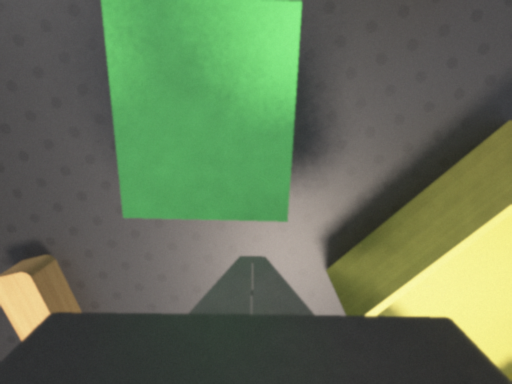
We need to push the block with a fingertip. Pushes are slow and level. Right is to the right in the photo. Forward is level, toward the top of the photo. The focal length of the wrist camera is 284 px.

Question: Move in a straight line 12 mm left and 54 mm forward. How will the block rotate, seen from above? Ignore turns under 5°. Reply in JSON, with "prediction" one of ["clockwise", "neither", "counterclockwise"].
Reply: {"prediction": "neither"}

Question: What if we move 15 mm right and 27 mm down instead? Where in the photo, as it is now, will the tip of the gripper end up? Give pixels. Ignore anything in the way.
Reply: (278, 241)

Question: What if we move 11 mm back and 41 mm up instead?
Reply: (251, 346)

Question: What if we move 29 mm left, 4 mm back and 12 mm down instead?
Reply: (199, 260)

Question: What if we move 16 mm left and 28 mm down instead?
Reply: (225, 240)

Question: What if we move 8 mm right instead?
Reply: (268, 264)

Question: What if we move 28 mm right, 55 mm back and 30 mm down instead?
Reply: (295, 315)

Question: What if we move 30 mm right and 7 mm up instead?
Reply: (314, 271)
